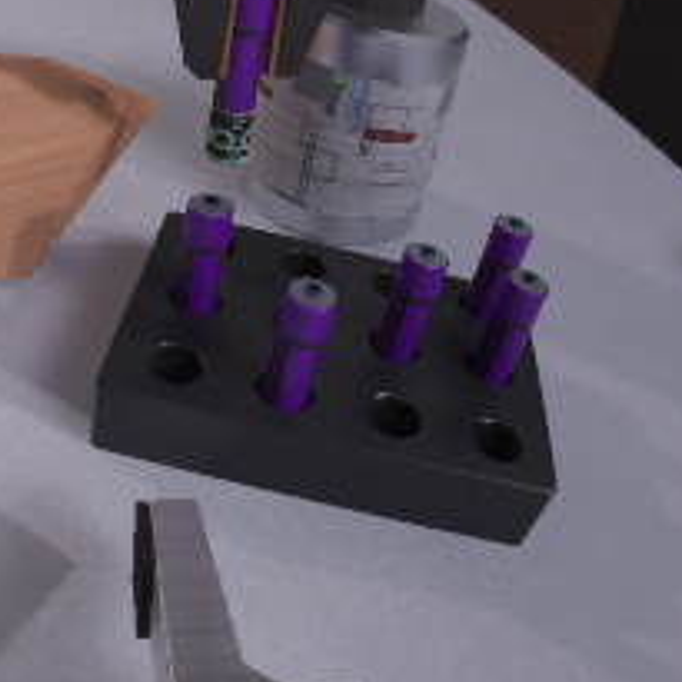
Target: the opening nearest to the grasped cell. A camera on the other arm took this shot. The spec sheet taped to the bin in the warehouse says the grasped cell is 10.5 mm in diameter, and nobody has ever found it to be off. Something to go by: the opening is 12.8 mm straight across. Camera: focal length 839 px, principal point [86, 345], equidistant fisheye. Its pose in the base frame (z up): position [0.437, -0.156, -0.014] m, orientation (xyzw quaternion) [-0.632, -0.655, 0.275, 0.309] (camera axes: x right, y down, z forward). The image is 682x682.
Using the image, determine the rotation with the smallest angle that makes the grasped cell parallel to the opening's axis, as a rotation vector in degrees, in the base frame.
[0, 0, 0]

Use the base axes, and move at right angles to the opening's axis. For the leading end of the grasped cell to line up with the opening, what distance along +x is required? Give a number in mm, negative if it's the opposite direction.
1

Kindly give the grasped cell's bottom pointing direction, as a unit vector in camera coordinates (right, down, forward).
[-0.06, 0.75, 0.66]

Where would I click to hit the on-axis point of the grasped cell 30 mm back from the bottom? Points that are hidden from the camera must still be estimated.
[243, 43]

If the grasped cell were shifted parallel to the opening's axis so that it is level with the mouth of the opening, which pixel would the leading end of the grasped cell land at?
[210, 241]

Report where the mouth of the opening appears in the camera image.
[212, 244]

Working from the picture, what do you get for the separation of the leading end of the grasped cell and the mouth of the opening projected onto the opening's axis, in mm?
26 mm

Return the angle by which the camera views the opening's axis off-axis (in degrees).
57°

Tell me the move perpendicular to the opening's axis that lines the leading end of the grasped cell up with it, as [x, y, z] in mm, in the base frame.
[1.0, 0.3, 0.0]

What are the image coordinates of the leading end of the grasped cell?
[225, 156]

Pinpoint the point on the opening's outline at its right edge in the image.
[236, 248]

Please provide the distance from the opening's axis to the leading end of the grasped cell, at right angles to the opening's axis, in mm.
1 mm
